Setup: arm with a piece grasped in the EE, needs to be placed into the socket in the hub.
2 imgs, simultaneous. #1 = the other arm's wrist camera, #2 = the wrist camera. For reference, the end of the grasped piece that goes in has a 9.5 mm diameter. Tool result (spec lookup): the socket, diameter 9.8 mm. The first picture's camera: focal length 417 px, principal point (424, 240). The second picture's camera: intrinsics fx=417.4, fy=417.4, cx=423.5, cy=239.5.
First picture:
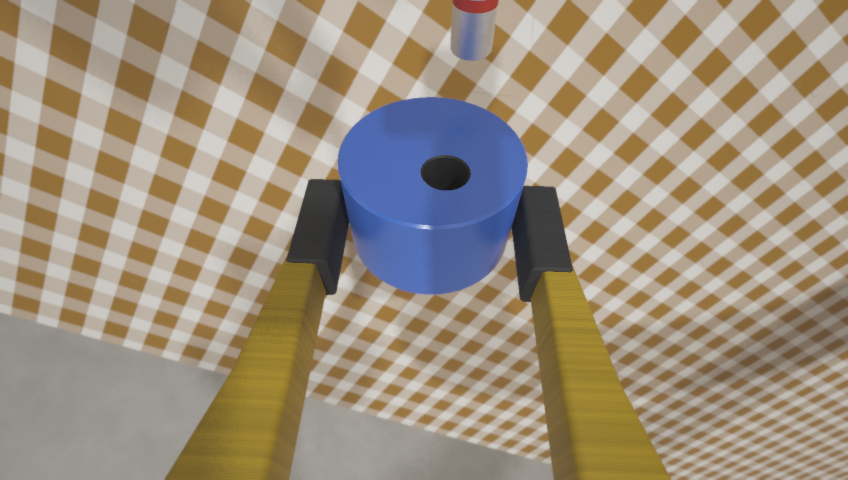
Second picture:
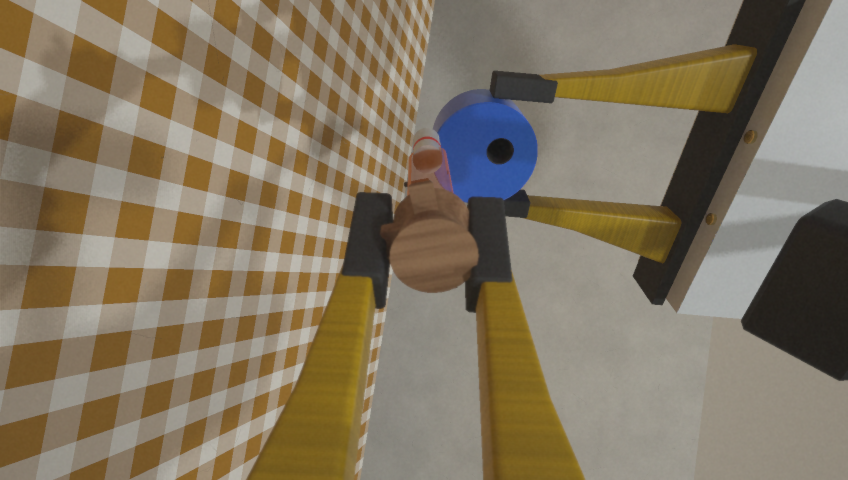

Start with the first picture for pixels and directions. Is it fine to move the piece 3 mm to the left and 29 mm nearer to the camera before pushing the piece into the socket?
No. Tilt the piece's tail end 3 deg further from the camera, pivoting on its tip. Then make that move, and guide it straight in.
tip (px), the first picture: (470, 49)
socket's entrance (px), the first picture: (445, 172)
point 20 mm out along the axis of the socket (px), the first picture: (451, 87)
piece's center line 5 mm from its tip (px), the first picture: (472, 27)
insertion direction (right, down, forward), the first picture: [-0.01, 0.59, 0.81]
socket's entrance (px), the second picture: (500, 151)
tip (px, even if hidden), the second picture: (426, 140)
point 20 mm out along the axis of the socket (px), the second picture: (507, 169)
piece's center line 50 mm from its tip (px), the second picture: (430, 202)
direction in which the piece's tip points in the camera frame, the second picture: [-0.02, -0.51, 0.86]
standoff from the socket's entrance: 11 mm
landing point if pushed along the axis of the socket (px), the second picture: (427, 132)
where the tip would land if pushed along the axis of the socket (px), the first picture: (466, 91)
